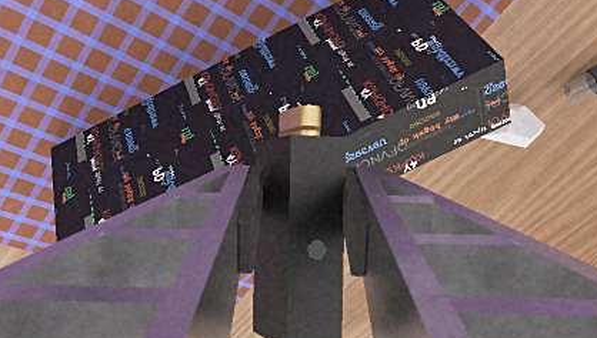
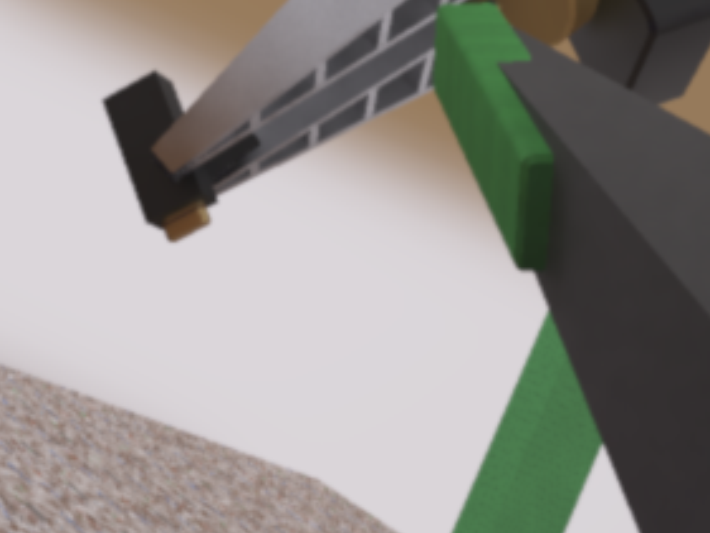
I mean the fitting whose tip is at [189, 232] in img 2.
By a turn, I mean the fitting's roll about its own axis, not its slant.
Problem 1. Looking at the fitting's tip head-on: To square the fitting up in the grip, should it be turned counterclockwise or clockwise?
clockwise
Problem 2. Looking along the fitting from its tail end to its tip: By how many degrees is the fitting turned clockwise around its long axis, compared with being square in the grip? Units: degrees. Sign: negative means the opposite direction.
24
